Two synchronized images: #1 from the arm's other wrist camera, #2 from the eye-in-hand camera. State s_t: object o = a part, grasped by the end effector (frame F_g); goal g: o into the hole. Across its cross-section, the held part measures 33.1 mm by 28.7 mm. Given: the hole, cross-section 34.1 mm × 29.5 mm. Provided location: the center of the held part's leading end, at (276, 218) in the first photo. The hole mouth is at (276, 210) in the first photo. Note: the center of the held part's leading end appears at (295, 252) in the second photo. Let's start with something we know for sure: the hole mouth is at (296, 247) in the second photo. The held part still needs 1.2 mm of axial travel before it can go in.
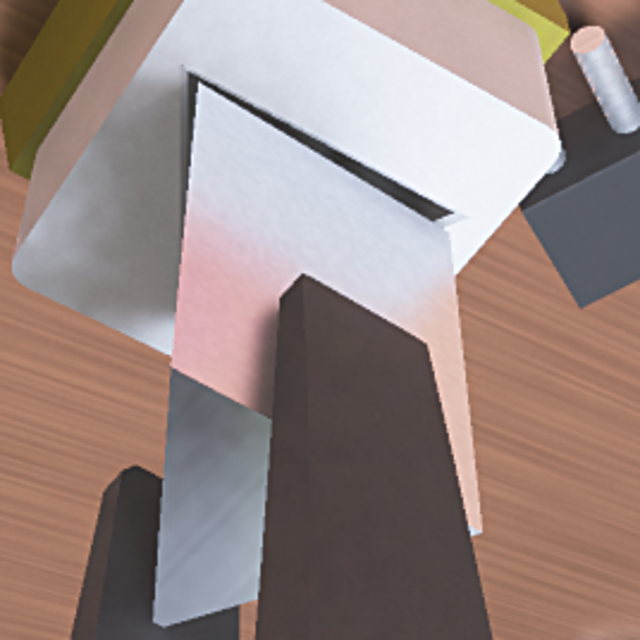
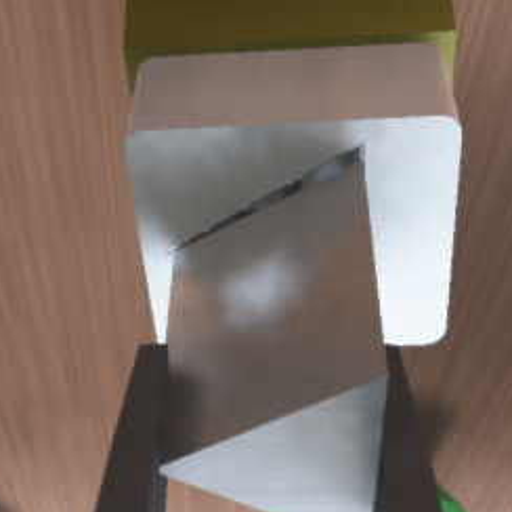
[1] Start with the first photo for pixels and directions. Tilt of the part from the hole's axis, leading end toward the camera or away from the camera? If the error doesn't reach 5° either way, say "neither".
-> neither

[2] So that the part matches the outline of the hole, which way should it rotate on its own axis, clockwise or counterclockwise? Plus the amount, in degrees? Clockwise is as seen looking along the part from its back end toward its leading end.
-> Counterclockwise, 3.3°

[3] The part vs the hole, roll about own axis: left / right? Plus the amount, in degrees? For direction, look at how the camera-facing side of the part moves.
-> Right, 3.3°

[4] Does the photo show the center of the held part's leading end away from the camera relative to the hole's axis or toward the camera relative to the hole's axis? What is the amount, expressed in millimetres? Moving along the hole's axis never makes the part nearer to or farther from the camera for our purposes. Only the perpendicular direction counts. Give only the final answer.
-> 0 mm
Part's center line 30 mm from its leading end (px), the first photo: (271, 400)
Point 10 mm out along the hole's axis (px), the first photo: (275, 265)
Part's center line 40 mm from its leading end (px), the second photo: (301, 438)
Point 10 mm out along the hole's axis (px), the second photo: (298, 287)
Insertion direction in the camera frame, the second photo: [0.00, -0.72, 0.70]
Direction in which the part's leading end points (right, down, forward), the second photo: [0.00, -0.72, 0.70]
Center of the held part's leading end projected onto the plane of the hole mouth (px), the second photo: (295, 247)
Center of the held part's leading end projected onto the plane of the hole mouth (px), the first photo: (276, 212)
